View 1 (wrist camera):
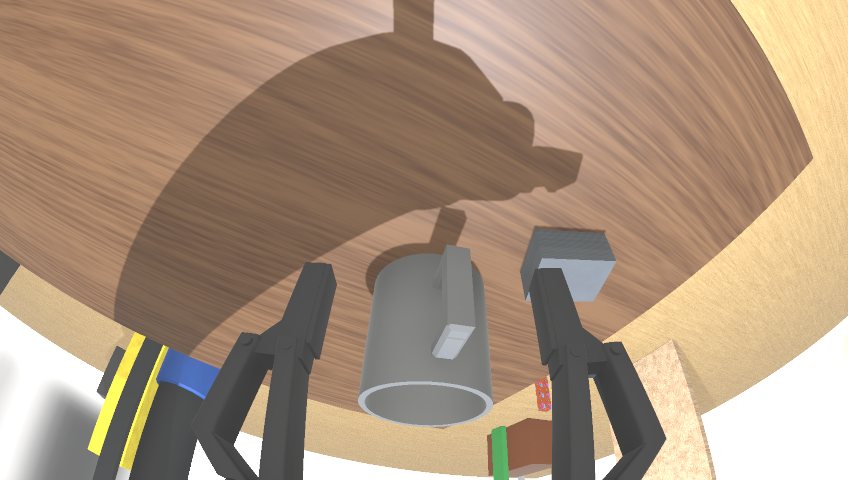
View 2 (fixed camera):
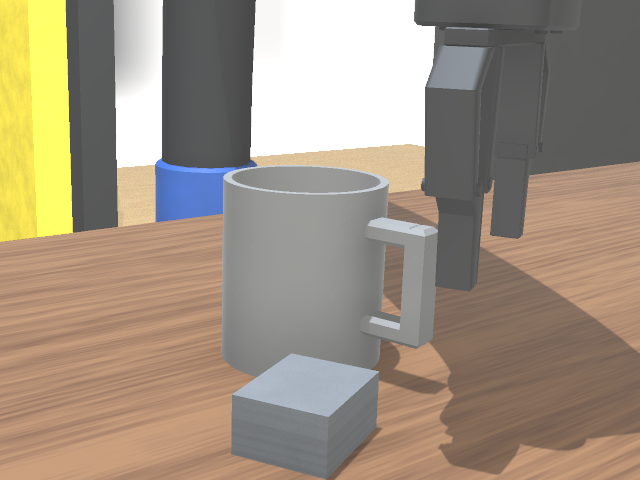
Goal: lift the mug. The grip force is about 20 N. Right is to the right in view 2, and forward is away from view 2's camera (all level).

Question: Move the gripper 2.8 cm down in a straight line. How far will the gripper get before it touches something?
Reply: All the way
